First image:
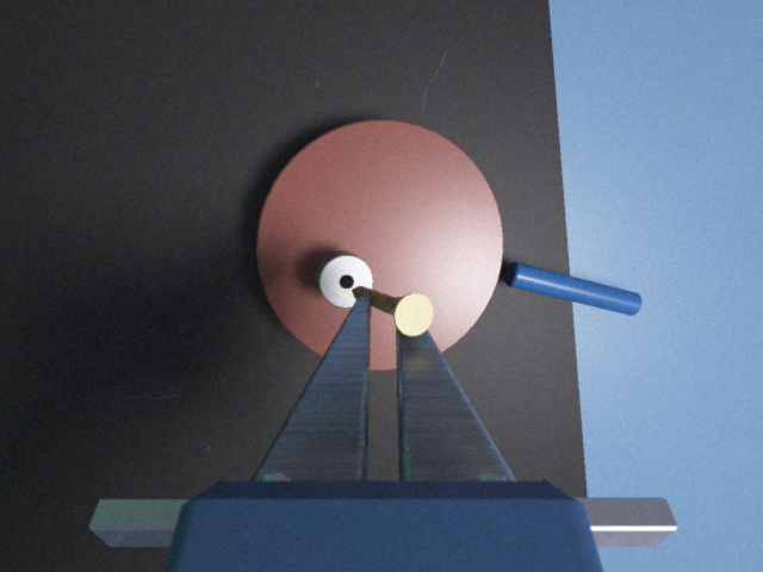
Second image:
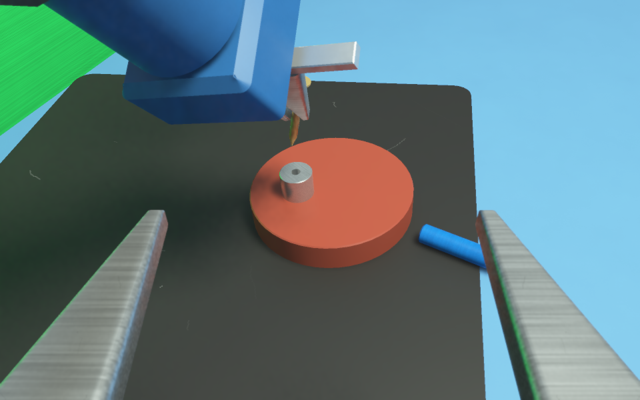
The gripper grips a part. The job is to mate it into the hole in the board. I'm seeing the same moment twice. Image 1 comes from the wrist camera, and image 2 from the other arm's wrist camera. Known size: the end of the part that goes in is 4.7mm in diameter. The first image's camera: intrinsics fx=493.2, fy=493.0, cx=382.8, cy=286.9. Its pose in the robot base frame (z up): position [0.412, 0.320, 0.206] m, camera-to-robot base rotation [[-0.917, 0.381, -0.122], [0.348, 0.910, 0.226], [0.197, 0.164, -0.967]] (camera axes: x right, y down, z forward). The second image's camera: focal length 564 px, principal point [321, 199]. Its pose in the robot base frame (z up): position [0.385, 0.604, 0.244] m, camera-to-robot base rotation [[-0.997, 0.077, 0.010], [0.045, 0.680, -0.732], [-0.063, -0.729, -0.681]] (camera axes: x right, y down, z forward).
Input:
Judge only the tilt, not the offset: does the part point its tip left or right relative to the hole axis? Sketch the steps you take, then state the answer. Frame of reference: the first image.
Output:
Tip at [352, 290]
30 mm back along its center line: [391, 305]
If it were straight, that would be at [368, 309]
The difference has a component of 24.0 px right
At about 3.77 px/mm, that's 24.0 / 3.77 = 6.4 mm
Its rear end leans asin(6.4 / 30) = 12° that way, so its tip points left
Answer: Left
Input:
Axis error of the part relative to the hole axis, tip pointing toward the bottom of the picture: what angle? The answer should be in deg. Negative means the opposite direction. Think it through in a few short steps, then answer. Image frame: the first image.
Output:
Tip at [352, 290]
30 mm back along its center line: [391, 305]
If it were straight, that would be at [368, 309]
The difference has a component of 2.4 px toward the top of the picture
At about 3.75 px/mm, that's 2.4 / 3.75 = 0.6 mm
Its rear end leans asin(0.6 / 30) = 1° that way, so its tip points toward the bottom of the picture
Answer: 1
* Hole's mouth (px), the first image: [346, 281]
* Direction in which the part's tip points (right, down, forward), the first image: [-0.40, -0.13, 0.91]
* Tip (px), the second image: [291, 145]
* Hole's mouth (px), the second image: [295, 171]
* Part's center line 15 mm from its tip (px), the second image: [294, 124]
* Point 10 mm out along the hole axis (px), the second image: [294, 158]
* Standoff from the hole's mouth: 19.0 mm
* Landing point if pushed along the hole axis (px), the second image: [294, 171]
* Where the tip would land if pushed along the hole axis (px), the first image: [345, 280]
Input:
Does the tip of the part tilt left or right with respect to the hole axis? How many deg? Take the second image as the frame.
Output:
Left, 12 degrees
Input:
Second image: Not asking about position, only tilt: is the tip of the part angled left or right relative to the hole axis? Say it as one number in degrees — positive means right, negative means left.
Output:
-12
